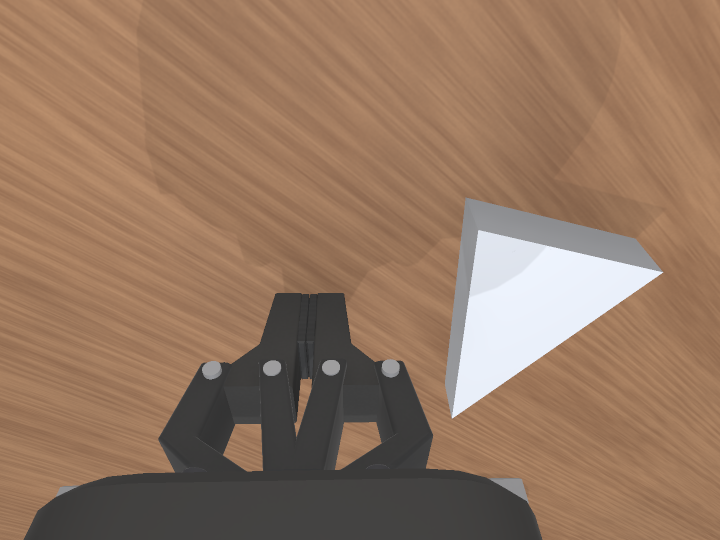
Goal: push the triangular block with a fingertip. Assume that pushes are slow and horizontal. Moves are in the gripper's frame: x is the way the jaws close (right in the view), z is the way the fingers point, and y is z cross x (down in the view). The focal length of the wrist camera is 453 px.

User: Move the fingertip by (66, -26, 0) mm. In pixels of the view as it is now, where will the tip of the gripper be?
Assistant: (536, 246)

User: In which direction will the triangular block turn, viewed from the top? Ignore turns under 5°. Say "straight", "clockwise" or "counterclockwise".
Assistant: clockwise

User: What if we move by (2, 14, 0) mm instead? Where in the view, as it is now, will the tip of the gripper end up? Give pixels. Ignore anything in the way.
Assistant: (318, 342)

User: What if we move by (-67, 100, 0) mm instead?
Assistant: (176, 466)

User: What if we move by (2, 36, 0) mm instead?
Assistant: (322, 380)
